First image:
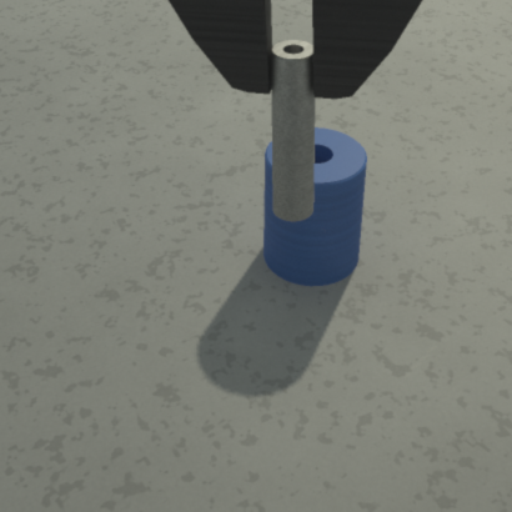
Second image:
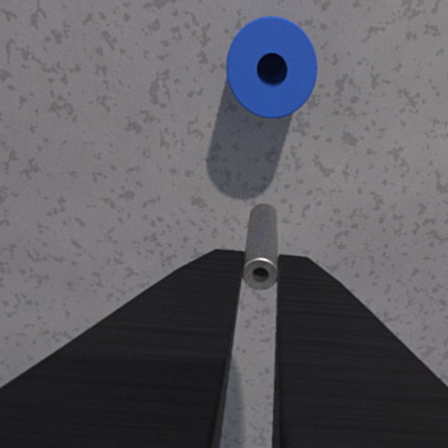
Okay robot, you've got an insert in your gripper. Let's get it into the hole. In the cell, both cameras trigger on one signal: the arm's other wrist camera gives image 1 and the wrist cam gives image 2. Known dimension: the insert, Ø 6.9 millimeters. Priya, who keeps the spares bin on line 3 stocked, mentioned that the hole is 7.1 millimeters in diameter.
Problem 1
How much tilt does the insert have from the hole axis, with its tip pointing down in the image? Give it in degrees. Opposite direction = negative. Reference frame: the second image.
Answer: 0
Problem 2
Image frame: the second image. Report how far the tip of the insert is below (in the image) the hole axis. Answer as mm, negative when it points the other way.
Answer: 31.7
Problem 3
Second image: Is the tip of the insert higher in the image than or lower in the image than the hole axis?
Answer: Lower
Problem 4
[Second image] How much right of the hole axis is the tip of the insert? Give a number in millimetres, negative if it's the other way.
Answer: -2.9
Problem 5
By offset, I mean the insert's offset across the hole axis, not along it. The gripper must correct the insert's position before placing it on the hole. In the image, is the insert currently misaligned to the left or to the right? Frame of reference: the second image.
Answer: To the left
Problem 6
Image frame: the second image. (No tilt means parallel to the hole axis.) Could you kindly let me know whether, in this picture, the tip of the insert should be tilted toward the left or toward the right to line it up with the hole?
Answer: The tip should be tilted toward the left.
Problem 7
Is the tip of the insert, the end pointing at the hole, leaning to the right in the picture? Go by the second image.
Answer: Yes
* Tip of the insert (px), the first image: (293, 208)
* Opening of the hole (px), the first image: (316, 153)
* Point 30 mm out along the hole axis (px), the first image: (322, 21)
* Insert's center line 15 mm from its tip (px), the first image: (293, 132)
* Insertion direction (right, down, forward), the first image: [-0.03, 0.88, 0.47]
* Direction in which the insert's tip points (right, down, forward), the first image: [0.00, 0.89, 0.46]
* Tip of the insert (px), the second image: (263, 216)
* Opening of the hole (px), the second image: (272, 70)
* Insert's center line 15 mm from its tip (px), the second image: (261, 241)
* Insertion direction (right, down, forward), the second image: [-0.05, -0.52, 0.85]
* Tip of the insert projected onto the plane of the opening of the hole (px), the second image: (263, 202)
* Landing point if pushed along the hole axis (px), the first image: (291, 254)
